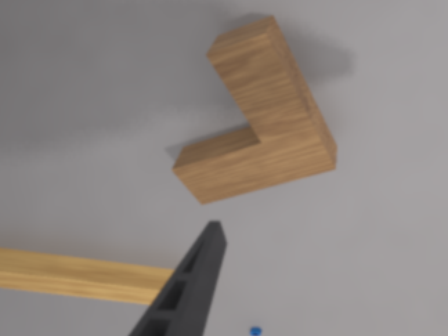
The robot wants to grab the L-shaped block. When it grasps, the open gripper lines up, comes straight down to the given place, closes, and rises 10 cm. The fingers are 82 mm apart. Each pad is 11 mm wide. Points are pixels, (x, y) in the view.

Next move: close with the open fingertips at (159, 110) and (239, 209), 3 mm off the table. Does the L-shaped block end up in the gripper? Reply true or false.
true
